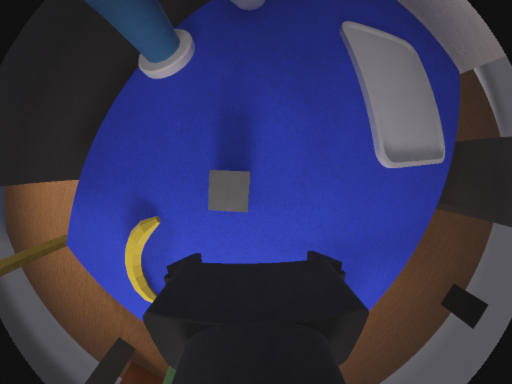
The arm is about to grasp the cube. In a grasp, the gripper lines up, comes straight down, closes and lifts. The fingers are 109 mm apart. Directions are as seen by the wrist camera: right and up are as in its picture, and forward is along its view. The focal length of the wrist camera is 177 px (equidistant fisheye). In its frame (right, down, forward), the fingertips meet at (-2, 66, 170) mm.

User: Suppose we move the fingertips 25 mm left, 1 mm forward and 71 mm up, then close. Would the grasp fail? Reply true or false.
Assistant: true

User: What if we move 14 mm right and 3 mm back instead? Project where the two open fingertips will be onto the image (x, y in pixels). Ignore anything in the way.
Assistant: (214, 259) and (320, 255)

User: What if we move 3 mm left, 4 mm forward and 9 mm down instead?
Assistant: (200, 263) and (302, 261)

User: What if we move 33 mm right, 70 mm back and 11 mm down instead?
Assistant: (221, 309) and (369, 292)

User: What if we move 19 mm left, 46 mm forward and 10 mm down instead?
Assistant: (198, 251) and (282, 251)

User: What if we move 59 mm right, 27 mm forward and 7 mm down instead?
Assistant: (258, 256) and (344, 249)

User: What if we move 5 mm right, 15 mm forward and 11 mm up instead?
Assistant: (209, 243) and (307, 240)

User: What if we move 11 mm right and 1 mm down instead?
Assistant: (211, 259) and (316, 255)
